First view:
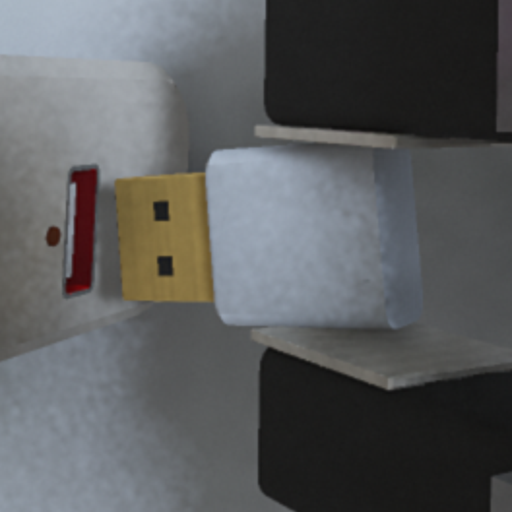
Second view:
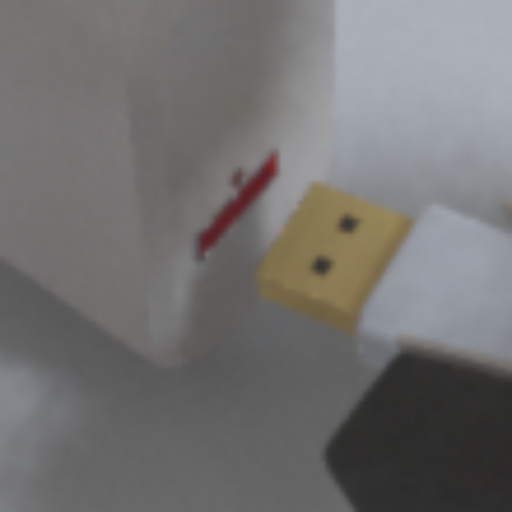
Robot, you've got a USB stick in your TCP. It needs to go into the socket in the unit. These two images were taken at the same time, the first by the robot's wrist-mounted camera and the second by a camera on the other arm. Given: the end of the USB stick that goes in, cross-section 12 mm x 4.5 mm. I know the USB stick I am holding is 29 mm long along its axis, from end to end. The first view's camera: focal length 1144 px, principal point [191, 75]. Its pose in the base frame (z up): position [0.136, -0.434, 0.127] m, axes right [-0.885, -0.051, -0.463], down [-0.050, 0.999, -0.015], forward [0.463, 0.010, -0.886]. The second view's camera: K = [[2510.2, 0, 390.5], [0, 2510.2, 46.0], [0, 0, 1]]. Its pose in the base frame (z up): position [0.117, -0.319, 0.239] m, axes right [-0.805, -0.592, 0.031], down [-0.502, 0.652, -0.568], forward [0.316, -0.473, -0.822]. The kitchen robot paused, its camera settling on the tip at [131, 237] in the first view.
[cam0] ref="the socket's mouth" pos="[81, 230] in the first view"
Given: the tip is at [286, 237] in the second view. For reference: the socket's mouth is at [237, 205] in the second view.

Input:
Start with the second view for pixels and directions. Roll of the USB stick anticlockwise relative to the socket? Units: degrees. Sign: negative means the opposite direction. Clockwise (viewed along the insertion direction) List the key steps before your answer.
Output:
Across its tip, its midline runs from [255, 284] to [315, 191]
Matched to the socket, that would run from [255, 284] to [315, 191]
So it's rolled about 0°
Answer: 0
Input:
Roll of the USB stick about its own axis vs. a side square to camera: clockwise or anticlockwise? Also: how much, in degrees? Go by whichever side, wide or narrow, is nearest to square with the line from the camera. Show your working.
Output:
Across its tip, its midline runs from [255, 284] to [315, 191]
Square to the camera, that would run from [262, 295] to [309, 180]
So it's rolled about 29° clockwise
Answer: 29 degrees clockwise
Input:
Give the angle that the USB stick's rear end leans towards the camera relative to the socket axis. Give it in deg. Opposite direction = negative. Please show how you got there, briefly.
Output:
If it were straight, the USB stick would be seen about 72° from end-on
It's seen about 69° from end-on
Its rear end leans 72 - 69 = 3° nearer to the camera, so its tip points further from the camera
Answer: 3
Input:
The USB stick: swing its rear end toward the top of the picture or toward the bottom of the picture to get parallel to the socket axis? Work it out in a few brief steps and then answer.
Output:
Tip at [286, 237]
20 mm back along its center line: [469, 311]
If it were straight, that would be at [453, 348]
The difference has a component of 39.6 px toward the top of the picture
At about 10.61 px/mm, that's 39.6 / 10.61 = 3.7 mm
Its rear end leans asin(3.7 / 20) = 11° that way, so its tip points toward the bottom of the picture
Answer: down
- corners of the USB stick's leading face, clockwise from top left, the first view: [112, 178], [140, 176], [148, 294], [121, 301]
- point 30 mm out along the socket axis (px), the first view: [359, 267]
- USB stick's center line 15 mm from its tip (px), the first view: [258, 234]
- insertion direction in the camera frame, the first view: [-0.88, -0.05, 0.46]
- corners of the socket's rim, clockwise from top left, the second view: [276, 149], [276, 176], [197, 262], [196, 236]
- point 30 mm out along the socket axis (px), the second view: [487, 371]
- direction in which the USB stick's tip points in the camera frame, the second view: [-0.88, -0.32, 0.35]
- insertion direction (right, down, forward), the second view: [-0.81, -0.50, 0.32]
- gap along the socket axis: 6.0 mm
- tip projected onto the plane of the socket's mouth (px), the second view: [237, 205]
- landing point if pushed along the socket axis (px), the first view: [80, 230]
